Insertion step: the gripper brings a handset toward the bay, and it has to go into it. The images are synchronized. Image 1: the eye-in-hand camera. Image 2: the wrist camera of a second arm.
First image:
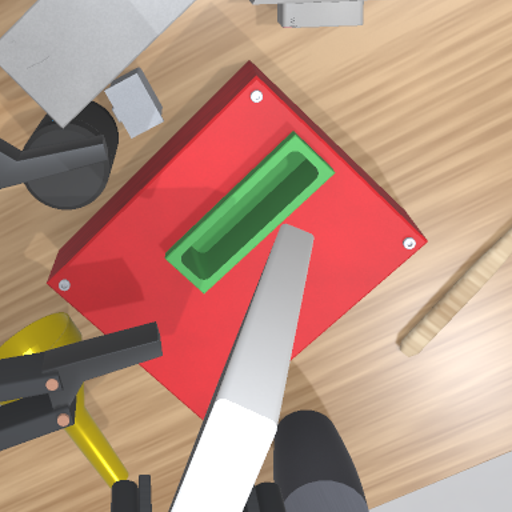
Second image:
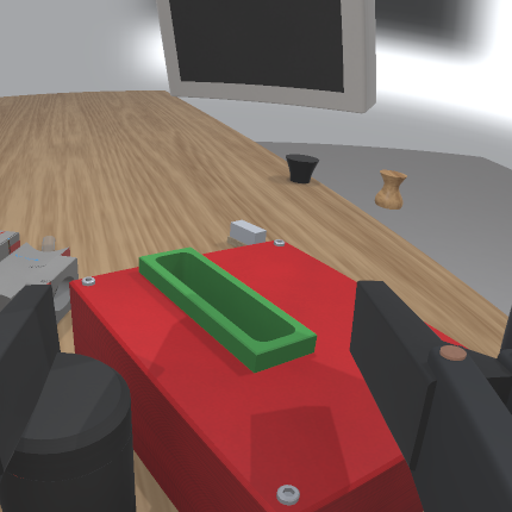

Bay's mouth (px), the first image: (248, 217)
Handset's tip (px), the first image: (264, 312)
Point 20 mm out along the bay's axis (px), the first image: (252, 236)
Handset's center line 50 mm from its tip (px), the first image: (244, 374)
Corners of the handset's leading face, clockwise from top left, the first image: (282, 221), (315, 235), (247, 399), (216, 385)
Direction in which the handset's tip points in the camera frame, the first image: [0.26, -0.14, 0.96]
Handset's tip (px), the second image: (266, 97)
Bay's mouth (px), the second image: (217, 290)
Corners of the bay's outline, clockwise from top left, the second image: (151, 258), (187, 251), (300, 331), (259, 344)
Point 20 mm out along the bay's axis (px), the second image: (221, 231)
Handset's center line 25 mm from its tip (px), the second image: (259, 9)
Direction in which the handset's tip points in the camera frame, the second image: [0.12, 0.77, 0.63]
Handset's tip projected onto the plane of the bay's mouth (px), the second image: (249, 293)
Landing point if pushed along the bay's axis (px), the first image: (250, 241)

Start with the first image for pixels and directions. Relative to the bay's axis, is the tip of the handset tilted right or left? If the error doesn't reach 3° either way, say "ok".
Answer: Right

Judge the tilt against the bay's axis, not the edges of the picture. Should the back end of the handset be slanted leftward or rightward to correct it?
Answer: It should be slanted rightward.

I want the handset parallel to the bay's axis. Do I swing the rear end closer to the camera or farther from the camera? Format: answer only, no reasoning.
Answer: Farther

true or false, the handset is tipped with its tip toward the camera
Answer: false

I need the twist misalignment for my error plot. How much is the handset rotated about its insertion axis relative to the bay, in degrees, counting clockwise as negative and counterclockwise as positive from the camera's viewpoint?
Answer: 24.9°

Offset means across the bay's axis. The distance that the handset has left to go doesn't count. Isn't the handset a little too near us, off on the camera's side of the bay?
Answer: No

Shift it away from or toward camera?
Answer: Toward

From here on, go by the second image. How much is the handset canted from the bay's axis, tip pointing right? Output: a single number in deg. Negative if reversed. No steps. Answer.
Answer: 8.8

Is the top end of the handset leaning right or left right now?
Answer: Left
